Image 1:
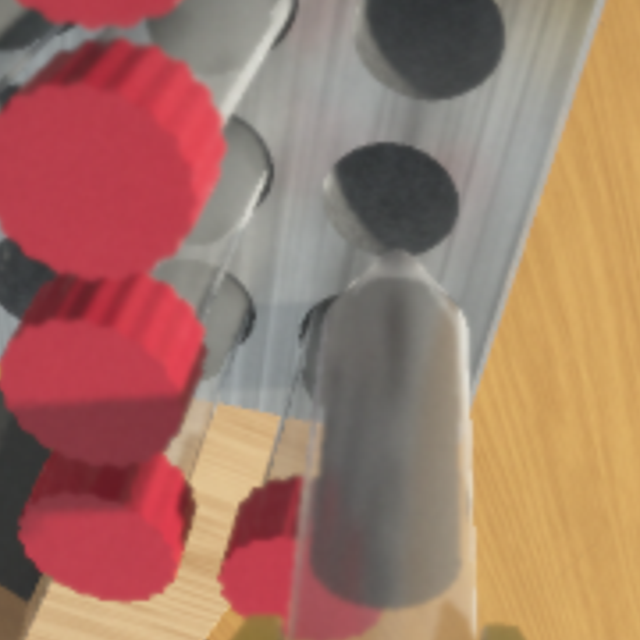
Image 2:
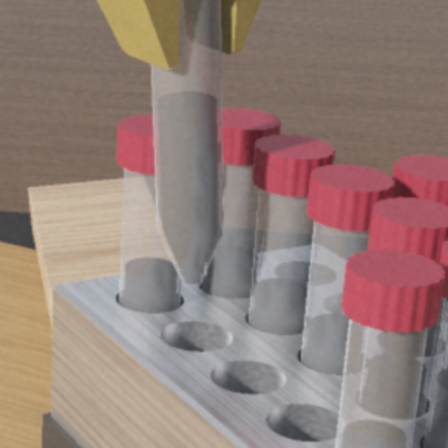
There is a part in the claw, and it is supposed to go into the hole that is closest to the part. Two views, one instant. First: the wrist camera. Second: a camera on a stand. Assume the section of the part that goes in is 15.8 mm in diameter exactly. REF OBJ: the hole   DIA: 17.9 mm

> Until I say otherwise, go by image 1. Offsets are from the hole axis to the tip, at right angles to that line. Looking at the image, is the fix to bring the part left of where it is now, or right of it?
The fix is to bring it left.
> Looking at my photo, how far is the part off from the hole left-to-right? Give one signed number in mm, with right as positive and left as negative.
+2.6 mm
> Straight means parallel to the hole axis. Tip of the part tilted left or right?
Left
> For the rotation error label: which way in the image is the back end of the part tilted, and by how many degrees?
Right, 6°
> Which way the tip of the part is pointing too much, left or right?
It points too much to the left.
